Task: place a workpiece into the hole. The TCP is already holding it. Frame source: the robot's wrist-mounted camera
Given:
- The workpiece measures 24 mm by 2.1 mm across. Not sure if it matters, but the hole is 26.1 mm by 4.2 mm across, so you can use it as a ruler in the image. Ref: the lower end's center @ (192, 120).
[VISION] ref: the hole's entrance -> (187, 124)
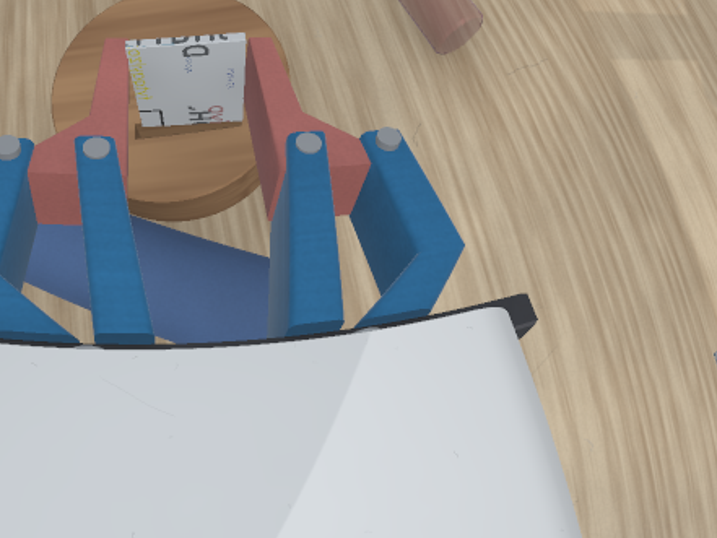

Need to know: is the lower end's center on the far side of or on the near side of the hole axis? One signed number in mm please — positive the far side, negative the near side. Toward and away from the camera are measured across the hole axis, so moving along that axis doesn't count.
-0.8

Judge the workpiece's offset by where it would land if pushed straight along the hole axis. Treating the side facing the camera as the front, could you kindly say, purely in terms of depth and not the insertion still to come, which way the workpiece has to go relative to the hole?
Toward the back

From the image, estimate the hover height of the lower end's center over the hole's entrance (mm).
2.9 mm

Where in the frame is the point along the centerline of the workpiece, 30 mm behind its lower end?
(185, 46)

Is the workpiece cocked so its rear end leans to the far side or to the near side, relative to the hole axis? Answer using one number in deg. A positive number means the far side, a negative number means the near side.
5

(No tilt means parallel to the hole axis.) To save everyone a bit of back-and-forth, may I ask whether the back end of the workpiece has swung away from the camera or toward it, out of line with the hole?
Away

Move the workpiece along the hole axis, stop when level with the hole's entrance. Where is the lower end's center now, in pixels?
(193, 125)

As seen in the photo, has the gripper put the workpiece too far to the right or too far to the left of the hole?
It has put it too far to the right.

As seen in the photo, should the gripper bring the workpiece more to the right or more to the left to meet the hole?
It should bring it more to the left.

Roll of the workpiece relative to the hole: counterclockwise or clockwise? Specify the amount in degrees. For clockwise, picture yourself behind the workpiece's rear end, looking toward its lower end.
Clockwise, 2°

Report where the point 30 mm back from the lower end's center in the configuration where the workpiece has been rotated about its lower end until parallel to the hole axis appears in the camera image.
(174, 60)

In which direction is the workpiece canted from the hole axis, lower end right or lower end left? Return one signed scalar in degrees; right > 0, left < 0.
-6
